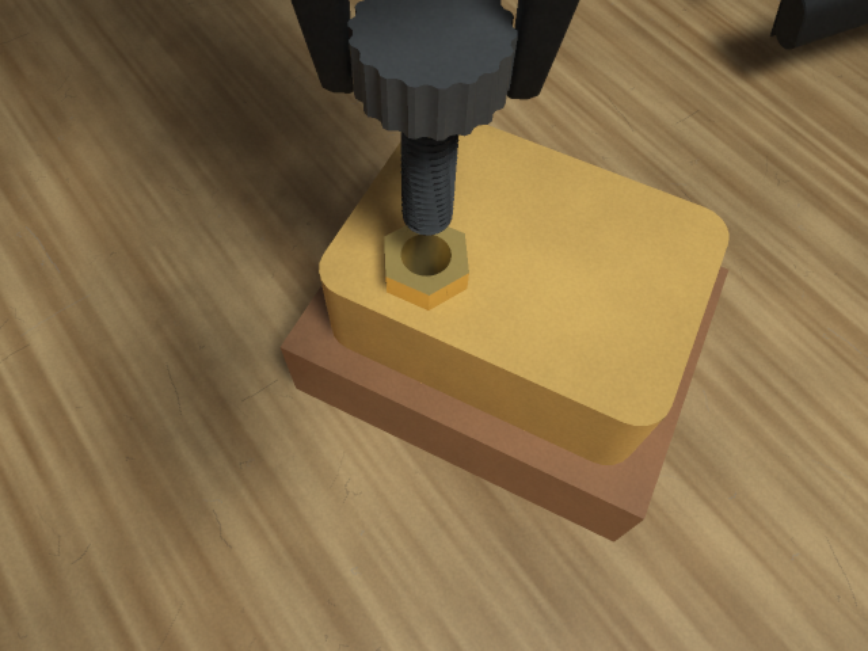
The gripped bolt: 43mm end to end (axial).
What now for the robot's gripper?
It's lined up and straight, so slide it straight in.
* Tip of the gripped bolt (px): [427, 216]
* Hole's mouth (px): [426, 254]
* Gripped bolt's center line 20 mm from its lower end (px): [429, 143]
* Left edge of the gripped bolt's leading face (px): [402, 215]
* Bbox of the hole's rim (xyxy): [400, 233, 451, 276]
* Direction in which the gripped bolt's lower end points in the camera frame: [-0.03, 0.48, 0.88]
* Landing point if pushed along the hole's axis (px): [426, 253]
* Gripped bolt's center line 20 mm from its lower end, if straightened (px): [429, 144]
